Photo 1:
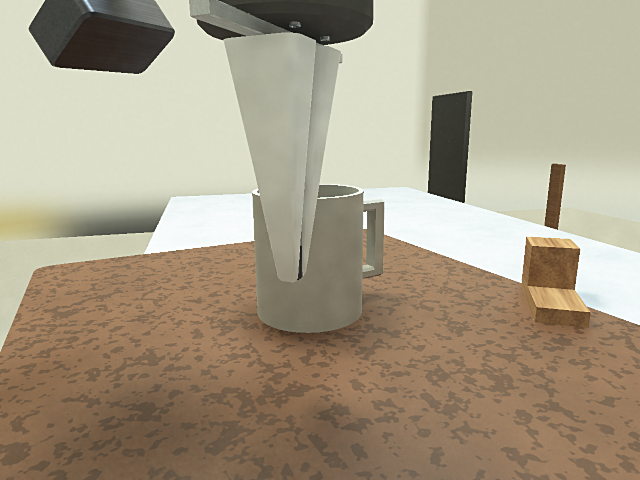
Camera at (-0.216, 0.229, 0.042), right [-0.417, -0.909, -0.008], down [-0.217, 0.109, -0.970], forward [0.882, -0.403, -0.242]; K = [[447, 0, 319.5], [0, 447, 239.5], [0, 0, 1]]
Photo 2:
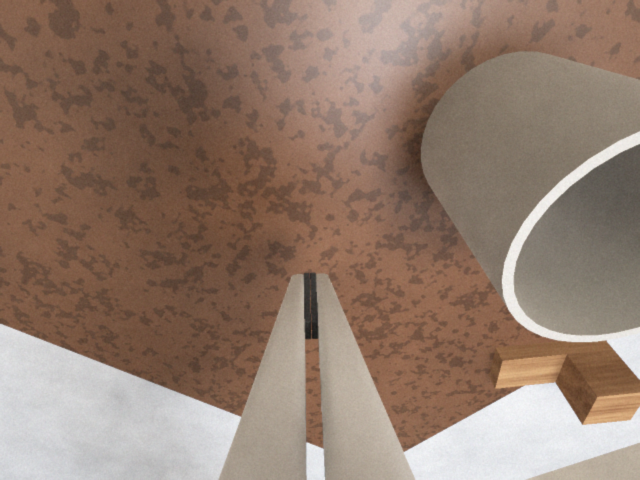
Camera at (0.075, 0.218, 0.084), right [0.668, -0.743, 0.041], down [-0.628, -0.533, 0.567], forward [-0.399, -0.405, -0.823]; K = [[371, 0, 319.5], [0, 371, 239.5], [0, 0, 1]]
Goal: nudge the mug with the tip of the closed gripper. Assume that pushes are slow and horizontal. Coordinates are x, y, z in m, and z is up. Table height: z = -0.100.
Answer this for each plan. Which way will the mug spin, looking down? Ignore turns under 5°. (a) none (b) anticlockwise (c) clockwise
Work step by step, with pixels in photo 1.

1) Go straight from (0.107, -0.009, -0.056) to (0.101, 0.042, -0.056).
Center of mass: (315, 259)
Path: (411, 239) to (366, 247)
Looking along the push, its line passes 0.001 m right of the center of mass.
That leaves almost no lever to turn it.
Answer: a
